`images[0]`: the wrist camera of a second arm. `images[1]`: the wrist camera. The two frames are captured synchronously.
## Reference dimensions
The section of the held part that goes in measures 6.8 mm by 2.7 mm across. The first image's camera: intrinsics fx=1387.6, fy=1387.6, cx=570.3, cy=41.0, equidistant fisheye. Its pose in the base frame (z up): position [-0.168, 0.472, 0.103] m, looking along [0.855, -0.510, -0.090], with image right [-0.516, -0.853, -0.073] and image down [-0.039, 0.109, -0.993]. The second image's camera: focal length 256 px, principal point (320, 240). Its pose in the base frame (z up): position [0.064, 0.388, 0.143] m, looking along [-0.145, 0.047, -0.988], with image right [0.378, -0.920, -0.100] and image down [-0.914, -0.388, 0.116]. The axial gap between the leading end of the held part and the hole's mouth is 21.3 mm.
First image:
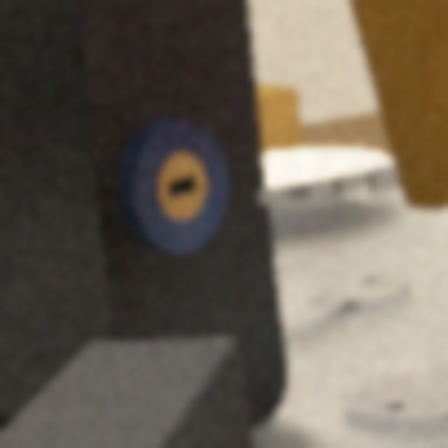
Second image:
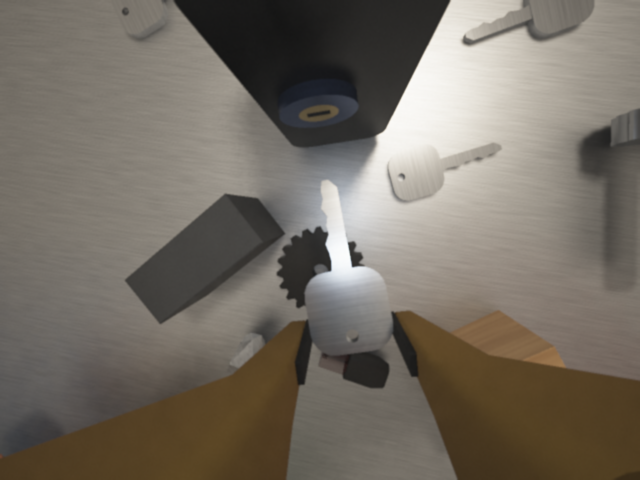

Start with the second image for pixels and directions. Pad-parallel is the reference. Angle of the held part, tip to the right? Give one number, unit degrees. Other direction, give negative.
-3

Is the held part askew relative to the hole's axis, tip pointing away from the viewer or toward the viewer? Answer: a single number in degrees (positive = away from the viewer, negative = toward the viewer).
10

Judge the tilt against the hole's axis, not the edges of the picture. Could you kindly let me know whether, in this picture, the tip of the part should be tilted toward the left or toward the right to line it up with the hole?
The tip should be tilted toward the right.

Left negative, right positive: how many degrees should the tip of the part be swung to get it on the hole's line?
3°

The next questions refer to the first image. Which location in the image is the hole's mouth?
(182, 186)

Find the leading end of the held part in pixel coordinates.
(262, 197)

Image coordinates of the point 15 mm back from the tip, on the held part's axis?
(326, 185)

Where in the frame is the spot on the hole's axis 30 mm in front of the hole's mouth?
(300, 194)

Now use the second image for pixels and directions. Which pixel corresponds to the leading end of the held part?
(325, 181)

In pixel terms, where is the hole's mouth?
(318, 113)

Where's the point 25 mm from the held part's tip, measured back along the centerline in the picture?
(338, 256)

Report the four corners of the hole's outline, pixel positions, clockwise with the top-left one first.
(306, 113), (330, 109), (330, 113), (308, 117)

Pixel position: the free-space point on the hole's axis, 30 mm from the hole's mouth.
(330, 207)

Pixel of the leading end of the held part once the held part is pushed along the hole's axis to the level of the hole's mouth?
(317, 114)

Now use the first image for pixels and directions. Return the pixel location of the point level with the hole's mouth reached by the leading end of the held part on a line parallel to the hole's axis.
(180, 191)

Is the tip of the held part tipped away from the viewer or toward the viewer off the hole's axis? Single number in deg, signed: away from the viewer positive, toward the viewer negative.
-1

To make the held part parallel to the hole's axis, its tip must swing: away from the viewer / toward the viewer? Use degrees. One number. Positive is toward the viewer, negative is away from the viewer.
-1
